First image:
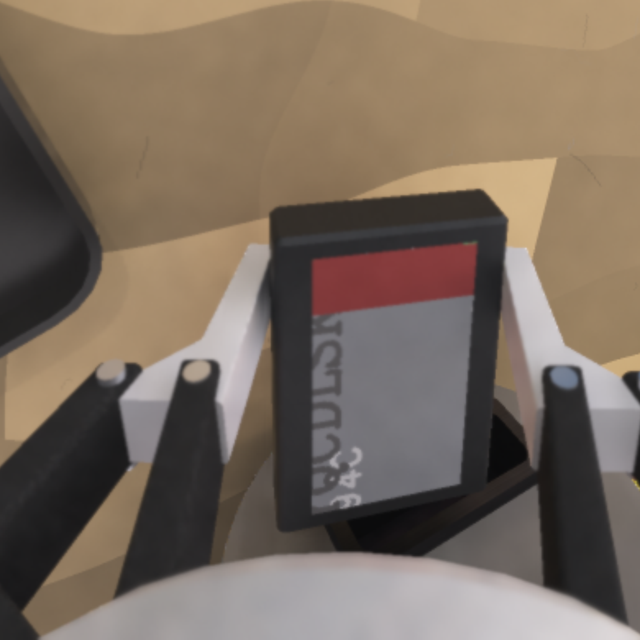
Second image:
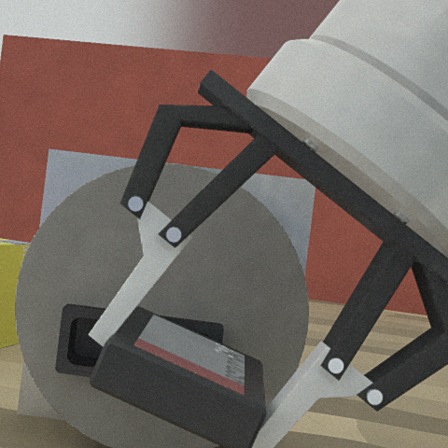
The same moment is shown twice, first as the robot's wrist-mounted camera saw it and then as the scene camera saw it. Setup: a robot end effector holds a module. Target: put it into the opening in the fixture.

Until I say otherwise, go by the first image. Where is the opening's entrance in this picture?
[436, 474]
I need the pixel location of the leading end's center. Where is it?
[380, 485]
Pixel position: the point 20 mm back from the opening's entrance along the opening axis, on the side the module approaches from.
[439, 416]
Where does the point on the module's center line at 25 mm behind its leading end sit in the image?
[382, 402]
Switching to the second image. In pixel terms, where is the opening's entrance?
[139, 349]
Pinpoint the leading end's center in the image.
[191, 352]
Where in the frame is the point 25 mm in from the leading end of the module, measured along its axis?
[187, 365]
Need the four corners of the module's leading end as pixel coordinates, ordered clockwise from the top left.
[137, 308], [260, 363], [245, 396], [122, 341]
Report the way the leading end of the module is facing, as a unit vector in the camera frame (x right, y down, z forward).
[0.11, -0.02, 0.99]
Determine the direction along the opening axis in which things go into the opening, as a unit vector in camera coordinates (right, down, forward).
[0.07, 0.01, 1.00]
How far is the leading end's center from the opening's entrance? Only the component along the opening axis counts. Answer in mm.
11.4 mm
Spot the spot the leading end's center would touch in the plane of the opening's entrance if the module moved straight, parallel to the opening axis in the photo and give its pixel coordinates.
[191, 347]
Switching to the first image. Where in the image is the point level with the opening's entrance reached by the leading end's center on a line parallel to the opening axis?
[379, 519]
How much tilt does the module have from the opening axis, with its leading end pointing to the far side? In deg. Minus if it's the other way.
-2
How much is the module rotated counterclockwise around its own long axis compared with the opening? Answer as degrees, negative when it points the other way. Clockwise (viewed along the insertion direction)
-17
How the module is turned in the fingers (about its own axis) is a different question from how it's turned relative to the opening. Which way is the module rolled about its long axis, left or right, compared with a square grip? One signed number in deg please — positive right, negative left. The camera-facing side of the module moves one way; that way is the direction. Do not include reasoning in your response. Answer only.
15
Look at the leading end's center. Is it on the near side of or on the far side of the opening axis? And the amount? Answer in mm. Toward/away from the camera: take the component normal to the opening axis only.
13.6 mm to the near side
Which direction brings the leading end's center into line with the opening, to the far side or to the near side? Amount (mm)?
13.6 mm to the far side
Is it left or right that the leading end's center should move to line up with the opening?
Right
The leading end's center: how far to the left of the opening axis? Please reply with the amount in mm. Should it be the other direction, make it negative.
14.8
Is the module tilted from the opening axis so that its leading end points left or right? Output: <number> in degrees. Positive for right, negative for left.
-1
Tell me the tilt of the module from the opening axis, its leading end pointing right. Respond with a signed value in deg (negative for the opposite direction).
-1
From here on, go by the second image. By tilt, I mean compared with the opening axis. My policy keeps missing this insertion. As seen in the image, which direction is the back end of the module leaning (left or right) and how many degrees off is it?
Left, 2 degrees
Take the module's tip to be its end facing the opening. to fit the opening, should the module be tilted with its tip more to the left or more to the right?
left
